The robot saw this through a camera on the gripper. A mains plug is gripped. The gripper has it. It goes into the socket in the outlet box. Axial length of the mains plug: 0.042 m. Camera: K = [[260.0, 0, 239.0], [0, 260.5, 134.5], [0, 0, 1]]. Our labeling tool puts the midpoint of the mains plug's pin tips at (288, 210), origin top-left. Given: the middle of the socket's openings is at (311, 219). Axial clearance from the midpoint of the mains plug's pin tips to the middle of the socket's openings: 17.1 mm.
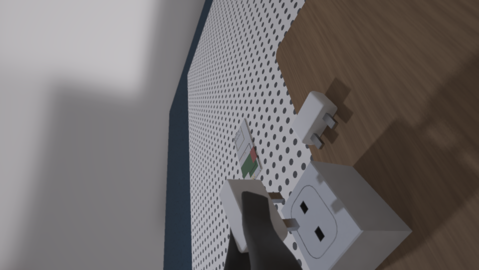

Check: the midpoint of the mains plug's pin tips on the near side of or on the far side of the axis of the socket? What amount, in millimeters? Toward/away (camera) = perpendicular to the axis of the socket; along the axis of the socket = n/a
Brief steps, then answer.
Leading end at (288, 210), socket at (311, 219)
Gap along the axis ≈ 17.1 mm
Pushed straight in, it lands at (309, 211)
Its miss has a component of 1.8 px to the far side
Scale that way ≈ 0.97 px/mm
Offset = 1.8 / 0.97 = 1.9 mm
So: 1.9 mm to the far side

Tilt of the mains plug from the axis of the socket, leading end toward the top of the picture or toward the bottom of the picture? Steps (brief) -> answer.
Leading end at (288, 210)
30 mm back along its center line: (249, 212)
If it were straight, that would be at (248, 208)
The difference has a component of 3.8 px toward the bottom of the picture
At about 1.7 px/mm, that's 3.8 / 1.7 = 2.2 mm
Its rear end leans asin(2.2 / 30) = 4° that way, so its leading end points toward the top of the picture
So: Up

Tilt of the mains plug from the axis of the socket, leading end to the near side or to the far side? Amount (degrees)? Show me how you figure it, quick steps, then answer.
Leading end at (288, 210)
30 mm back along its center line: (249, 212)
If it were straight, that would be at (248, 208)
The difference has a component of 1.4 px to the near side
At about 0.74 px/mm, that's 1.4 / 0.74 = 1.9 mm
Its rear end leans asin(1.9 / 30) = 4° that way, so its leading end points to the far side
So: 4° to the far side

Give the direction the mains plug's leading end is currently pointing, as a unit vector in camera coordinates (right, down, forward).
[0.88, 0.10, 0.47]
